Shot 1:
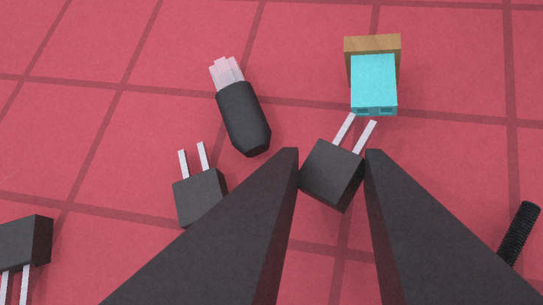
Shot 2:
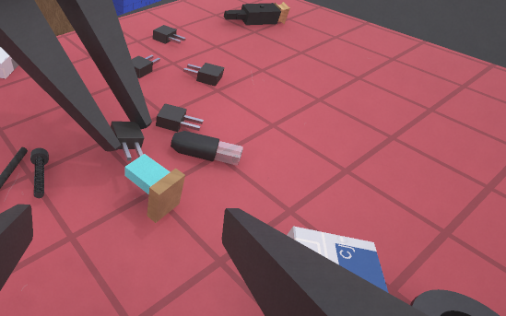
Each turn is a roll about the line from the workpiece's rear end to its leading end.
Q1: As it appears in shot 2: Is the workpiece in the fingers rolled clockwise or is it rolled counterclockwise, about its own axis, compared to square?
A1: clockwise

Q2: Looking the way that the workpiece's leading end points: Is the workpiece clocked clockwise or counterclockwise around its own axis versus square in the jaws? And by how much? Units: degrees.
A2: 20° counterclockwise
